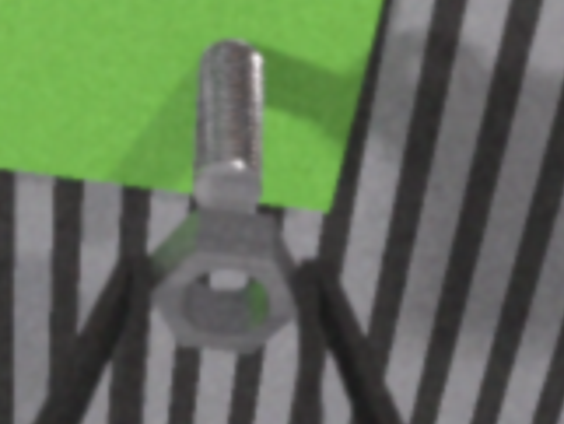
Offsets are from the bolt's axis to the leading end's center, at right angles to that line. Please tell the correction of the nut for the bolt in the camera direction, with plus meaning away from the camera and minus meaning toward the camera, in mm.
+2.9 mm
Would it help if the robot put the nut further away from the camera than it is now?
Yes
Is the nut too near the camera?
Yes
